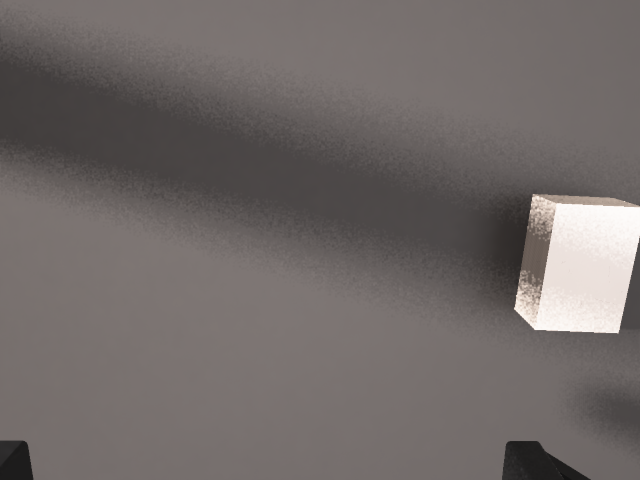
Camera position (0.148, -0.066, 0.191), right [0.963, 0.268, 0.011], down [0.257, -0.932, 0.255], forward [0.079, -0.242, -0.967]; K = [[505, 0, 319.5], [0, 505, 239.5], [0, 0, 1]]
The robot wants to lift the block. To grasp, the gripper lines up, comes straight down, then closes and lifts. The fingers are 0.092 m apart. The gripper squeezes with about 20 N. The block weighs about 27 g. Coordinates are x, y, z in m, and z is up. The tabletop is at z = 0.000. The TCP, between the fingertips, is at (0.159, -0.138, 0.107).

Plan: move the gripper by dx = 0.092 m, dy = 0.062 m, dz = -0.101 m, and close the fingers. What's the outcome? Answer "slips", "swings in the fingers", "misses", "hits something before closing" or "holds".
holds

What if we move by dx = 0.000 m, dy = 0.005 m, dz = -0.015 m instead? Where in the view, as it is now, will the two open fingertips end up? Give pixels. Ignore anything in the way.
(73, 413) and (485, 414)

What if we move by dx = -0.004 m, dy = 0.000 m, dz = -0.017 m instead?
(60, 421) and (459, 422)

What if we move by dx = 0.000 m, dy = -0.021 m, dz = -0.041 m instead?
(101, 438) and (423, 439)
